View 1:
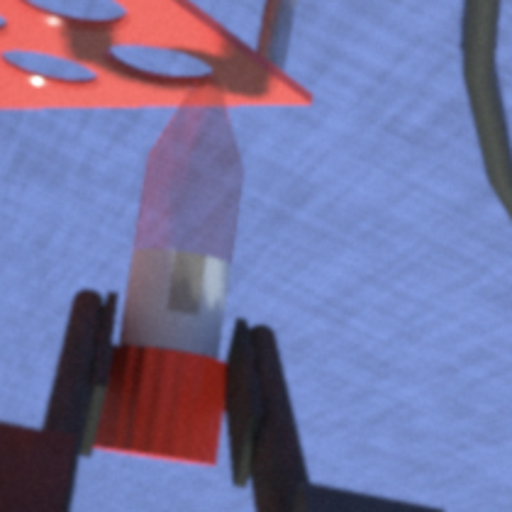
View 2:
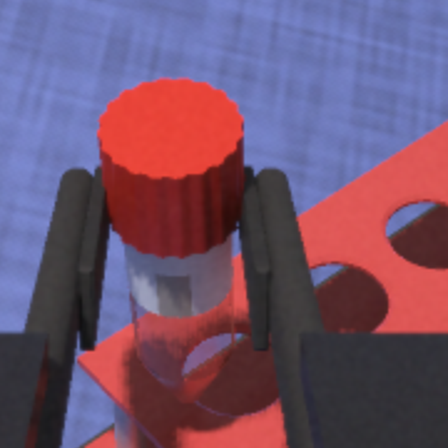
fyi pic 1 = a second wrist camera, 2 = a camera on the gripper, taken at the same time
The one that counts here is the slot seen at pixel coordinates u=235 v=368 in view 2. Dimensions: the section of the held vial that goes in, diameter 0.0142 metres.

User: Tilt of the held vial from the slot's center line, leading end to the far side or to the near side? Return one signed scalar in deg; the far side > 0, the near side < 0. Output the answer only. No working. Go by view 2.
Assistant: 0.9
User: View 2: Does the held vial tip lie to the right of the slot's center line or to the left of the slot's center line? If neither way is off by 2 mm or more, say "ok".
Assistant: Left
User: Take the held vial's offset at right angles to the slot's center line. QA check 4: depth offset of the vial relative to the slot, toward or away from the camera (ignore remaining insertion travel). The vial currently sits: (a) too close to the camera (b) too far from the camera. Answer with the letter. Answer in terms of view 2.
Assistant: a
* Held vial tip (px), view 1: [207, 82]
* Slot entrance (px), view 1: [159, 67]
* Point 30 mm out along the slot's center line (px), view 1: [120, 258]
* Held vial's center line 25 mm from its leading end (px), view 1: [183, 248]
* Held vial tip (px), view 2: [188, 393]
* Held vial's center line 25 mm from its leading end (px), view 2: [180, 284]
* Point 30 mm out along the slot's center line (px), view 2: [241, 235]
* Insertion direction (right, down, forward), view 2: [0.00, 0.75, 0.66]
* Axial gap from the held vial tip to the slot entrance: 2.9 mm
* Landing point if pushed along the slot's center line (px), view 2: [188, 405]
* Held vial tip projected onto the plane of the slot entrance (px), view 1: [211, 63]
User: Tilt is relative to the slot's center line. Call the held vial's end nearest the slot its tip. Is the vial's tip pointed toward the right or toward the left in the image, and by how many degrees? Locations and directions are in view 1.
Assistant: Toward the left, 2.7°
